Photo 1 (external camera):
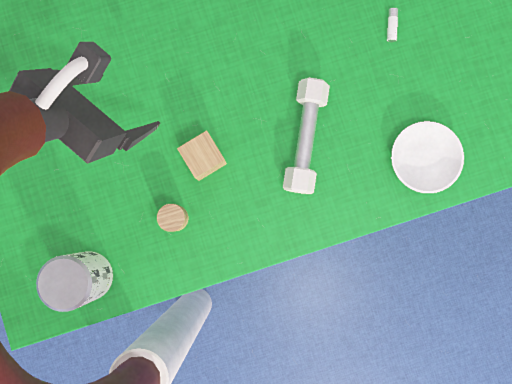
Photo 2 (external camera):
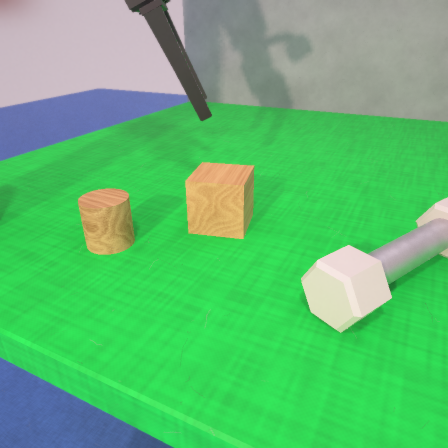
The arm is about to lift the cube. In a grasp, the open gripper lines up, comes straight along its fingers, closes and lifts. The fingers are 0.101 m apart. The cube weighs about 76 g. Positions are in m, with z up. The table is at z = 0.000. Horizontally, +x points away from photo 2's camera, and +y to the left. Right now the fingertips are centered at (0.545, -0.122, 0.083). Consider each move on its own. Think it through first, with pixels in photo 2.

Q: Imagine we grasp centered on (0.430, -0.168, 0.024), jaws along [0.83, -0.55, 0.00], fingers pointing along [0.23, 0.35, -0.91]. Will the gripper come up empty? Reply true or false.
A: Open fingertips: (220, 219) and (276, 181)
Their height above the table: 0.024 m
Way in: clear.
The fingers overlap it by 0.029 m from their tips.
They meet a corner or a slope.
That's too steep for friction to hold.
Answer: true

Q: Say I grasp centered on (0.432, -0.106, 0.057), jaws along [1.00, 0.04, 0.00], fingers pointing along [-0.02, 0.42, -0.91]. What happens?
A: Open fingertips: (184, 147) and (178, 184)
Their height above the table: 0.057 m
Way in: clear.
Between the pads: nothing. They close 0.011 m to the side of it.
Answer: The fingers miss it, and close on air.

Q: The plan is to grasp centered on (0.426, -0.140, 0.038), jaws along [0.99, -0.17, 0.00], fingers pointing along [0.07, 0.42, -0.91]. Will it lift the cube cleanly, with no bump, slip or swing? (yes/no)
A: Open fingertips: (209, 209) and (229, 167)
Their height above the table: 0.038 m
Way in: clear.
The fingers overlap it by 0.017 m from their tips.
Width at the pads: 0.051 m
Once gripped, the pads press on it head-on.
Weight: about 76 g
Center of mass: (221, 199)
The pads can hold that.
Answer: yes
